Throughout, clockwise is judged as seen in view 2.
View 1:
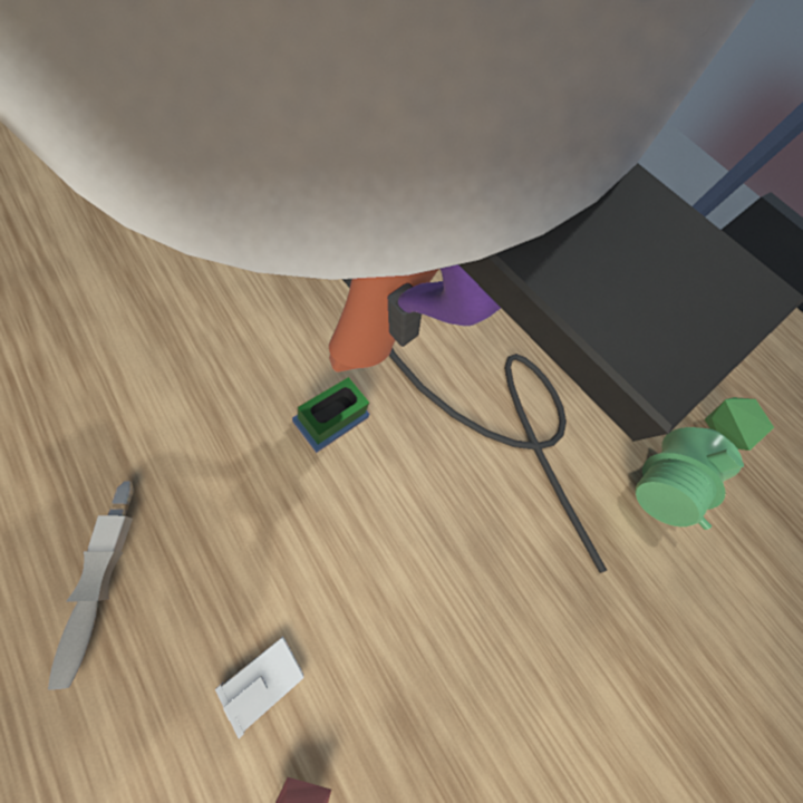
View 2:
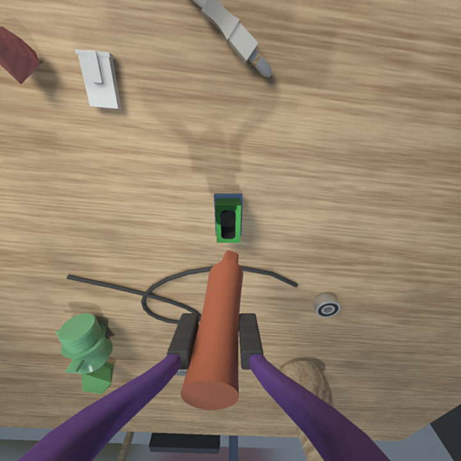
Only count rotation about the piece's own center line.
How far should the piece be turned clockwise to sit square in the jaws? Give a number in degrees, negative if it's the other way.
-18
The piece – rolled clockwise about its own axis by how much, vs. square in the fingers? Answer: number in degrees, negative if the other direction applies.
18
